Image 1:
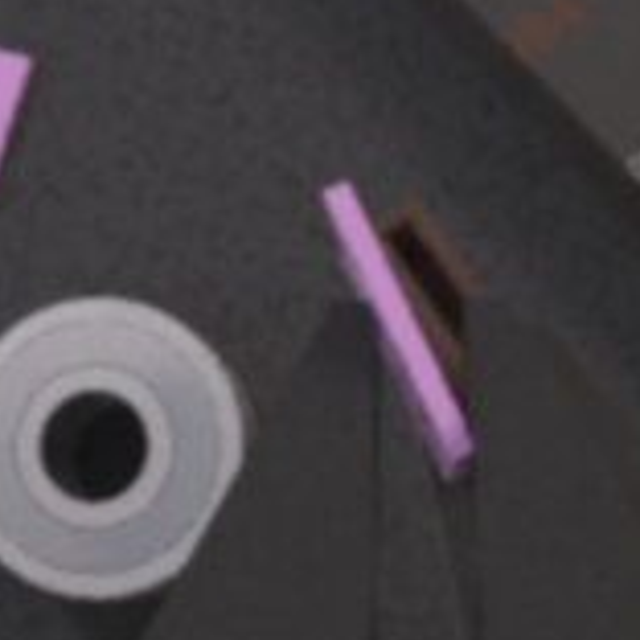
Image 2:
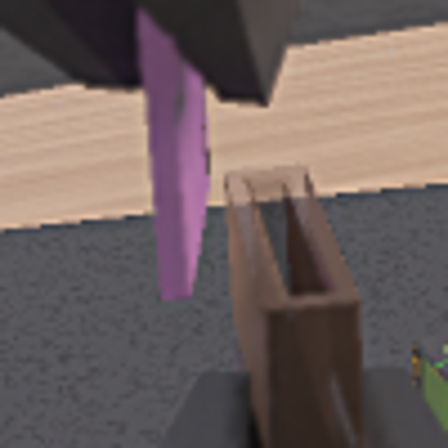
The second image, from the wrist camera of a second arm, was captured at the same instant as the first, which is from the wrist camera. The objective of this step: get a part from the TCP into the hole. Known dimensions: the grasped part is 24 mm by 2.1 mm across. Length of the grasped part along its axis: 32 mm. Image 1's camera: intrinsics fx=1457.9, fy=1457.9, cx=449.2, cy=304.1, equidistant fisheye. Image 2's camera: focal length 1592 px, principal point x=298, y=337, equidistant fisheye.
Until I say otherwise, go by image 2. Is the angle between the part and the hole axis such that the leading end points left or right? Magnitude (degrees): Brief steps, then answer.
Leading end at x=188, y=236
10 mm back along its center line: x=179, y=114
If it were straight, that would be at x=179, y=114
The difference has a component of 0.3 px left
At about 13.25 px/mm, that's 0.3 / 13.25 = 0.0 mm
Its back end leans asin(0.0 / 10) = 0° that way
Answer: 0°
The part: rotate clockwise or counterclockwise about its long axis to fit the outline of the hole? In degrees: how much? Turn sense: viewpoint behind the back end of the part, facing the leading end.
9° counterclockwise
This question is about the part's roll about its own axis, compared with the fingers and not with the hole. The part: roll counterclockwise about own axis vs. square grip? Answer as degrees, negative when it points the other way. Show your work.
Across its leading end, its midline runs from x=175, y=236 to x=202, y=235
Square in the fingers, that would run from x=176, y=234 to x=200, y=238
So it's rolled about 25° counterclockwise
Answer: +25
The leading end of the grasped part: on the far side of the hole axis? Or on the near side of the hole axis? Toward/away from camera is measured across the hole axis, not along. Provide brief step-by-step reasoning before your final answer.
Leading end at x=188, y=236, hole at x=285, y=228
Gap along the axis ≈ 0.2 mm
Pushed straight in, it lands at x=188, y=238
Its miss has a component of 3.9 px to the near side
Scale that way ≈ 4.85 px/mm
Offset = 3.9 / 4.85 = 0.8 mm
Answer: Near side
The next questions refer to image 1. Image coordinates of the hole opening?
x=466, y=327
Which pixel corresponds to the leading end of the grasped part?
x=404, y=370
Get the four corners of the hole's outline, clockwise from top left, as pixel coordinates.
x=385, y=235, x=409, y=220, x=548, y=420, x=524, y=437
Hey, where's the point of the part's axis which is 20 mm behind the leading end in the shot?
x=401, y=341
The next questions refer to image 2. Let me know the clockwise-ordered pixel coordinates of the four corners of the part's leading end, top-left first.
x=186, y=182, x=211, y=181, x=190, y=301, x=161, y=302
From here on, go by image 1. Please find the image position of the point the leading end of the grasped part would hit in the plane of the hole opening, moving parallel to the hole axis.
x=404, y=371
